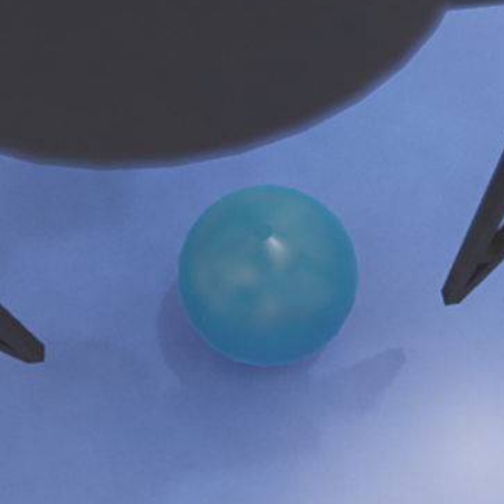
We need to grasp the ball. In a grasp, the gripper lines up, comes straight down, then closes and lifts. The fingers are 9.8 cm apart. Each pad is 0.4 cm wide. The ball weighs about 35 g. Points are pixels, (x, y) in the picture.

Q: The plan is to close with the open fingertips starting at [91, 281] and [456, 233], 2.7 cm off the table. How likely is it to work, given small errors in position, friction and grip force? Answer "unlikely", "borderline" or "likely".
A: likely
